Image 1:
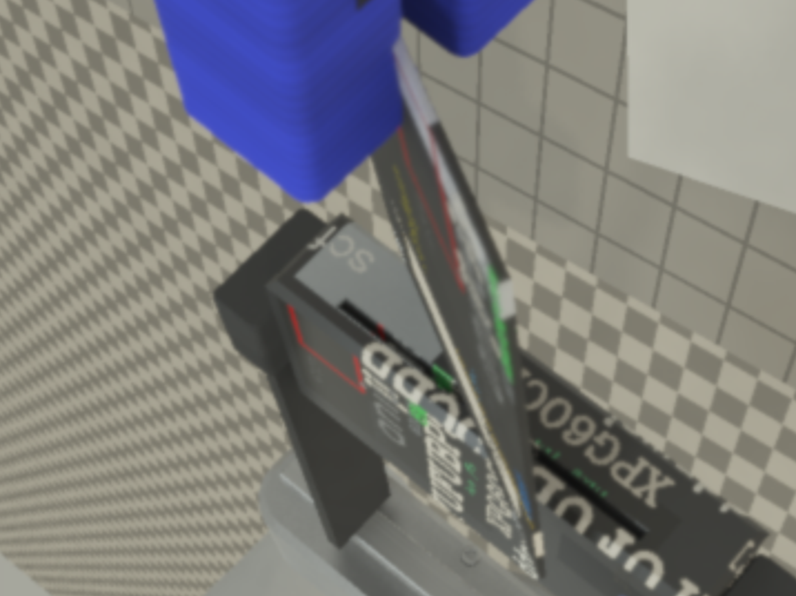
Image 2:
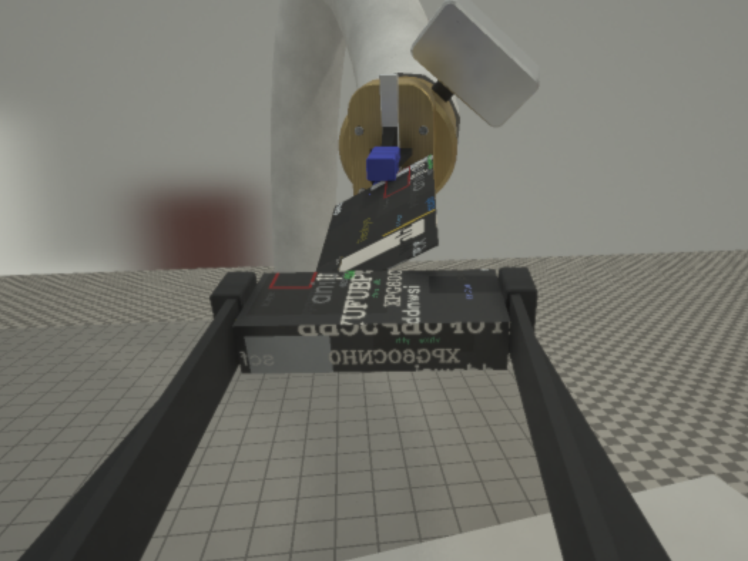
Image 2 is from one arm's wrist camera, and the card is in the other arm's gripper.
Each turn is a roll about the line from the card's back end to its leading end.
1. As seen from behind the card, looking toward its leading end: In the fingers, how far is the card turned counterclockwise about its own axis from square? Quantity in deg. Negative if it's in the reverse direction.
-28

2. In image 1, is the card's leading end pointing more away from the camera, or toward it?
away
